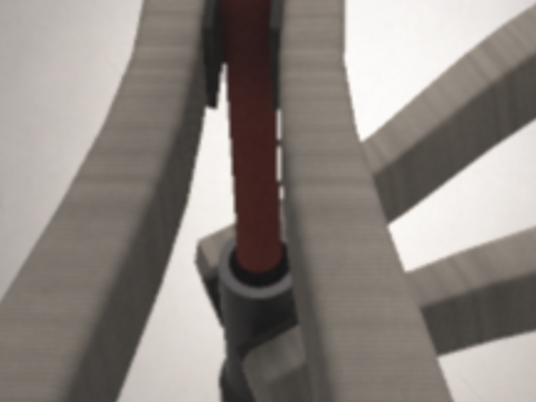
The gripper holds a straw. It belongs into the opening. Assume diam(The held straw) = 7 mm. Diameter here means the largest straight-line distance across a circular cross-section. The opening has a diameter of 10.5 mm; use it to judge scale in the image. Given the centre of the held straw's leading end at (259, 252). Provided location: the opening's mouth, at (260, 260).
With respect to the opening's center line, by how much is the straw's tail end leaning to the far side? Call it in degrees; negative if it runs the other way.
0.1

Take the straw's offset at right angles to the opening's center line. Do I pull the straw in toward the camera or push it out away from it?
Push it out away from the camera, 6.6 mm.

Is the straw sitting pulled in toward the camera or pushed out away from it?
Pulled in toward the camera, 6.6 mm.

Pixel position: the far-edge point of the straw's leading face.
(258, 233)

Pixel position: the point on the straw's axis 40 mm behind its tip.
(250, 67)

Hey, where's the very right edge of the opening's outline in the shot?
(292, 258)

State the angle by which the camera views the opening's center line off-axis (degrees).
36.1°

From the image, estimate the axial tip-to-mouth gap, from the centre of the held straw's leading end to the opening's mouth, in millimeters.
11.2 mm

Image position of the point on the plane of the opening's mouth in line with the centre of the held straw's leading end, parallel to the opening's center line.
(261, 295)

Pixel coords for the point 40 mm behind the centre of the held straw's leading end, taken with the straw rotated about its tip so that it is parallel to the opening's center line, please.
(250, 67)
